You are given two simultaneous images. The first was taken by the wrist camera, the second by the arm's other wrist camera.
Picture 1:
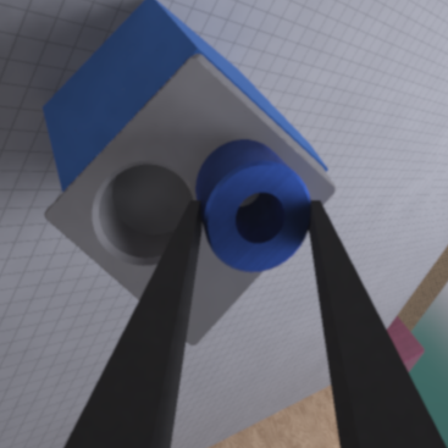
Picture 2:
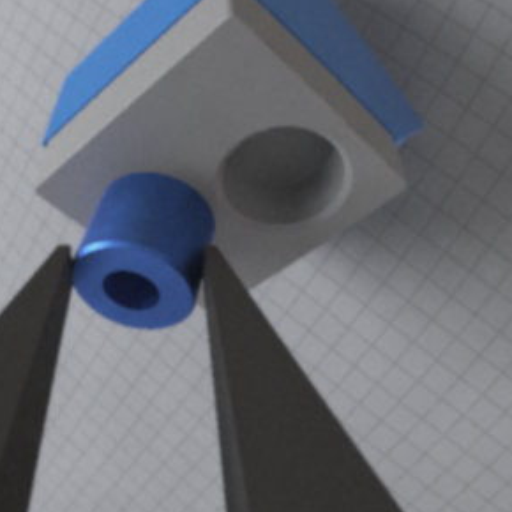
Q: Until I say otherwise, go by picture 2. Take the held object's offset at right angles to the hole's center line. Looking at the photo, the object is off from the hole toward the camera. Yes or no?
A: No
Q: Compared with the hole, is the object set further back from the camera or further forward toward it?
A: Further back
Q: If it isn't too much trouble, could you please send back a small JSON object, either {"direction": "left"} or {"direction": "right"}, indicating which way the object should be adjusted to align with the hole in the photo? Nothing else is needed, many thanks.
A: {"direction": "right"}
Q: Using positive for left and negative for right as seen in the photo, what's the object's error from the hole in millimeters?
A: +38.5 mm
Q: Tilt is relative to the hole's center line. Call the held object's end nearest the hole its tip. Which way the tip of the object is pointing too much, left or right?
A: It points too much to the right.
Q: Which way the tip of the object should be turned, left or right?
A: It should be turned to the left.
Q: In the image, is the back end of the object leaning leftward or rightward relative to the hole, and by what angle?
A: Leftward, 10°
